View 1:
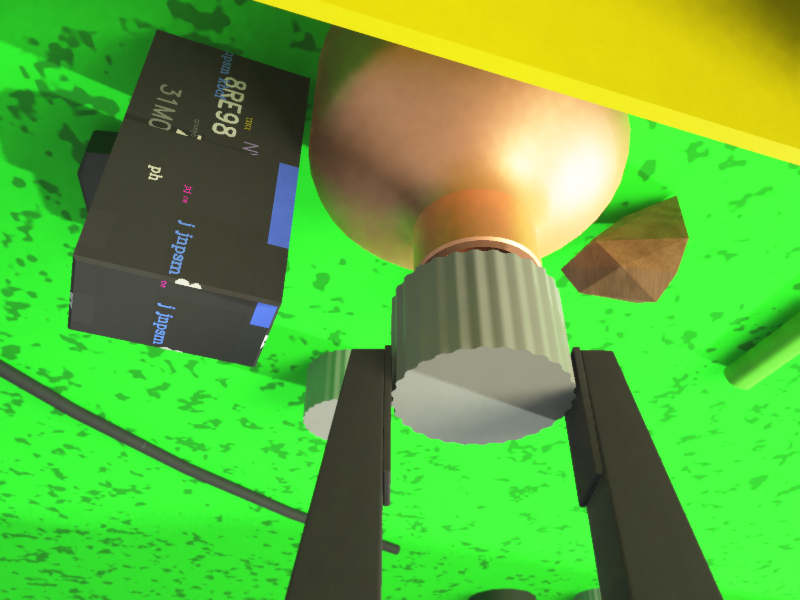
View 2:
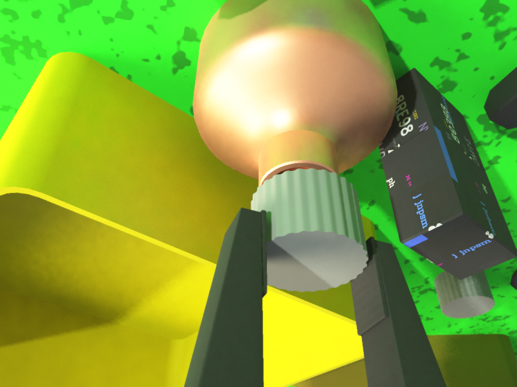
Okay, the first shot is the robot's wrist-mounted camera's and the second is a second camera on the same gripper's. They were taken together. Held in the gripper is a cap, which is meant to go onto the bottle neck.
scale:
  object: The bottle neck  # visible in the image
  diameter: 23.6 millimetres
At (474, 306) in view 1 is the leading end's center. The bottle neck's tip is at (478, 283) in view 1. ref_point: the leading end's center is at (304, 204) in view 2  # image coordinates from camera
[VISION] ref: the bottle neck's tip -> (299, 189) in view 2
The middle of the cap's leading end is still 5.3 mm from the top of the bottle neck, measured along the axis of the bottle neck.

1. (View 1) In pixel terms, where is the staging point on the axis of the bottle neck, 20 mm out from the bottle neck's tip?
(486, 374)
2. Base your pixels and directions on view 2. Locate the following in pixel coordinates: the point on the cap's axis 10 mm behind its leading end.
(306, 233)
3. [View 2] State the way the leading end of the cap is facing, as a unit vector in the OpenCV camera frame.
[0.00, -0.77, 0.63]
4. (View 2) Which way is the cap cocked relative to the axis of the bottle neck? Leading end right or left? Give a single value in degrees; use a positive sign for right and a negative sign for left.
0
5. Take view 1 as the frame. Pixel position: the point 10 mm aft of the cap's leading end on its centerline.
(478, 352)
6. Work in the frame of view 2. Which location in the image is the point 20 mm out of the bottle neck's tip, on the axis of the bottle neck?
(304, 248)
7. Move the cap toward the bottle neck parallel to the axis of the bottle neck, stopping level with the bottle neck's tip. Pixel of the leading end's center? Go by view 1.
(472, 284)
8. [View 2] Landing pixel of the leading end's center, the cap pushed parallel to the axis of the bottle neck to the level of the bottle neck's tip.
(303, 189)
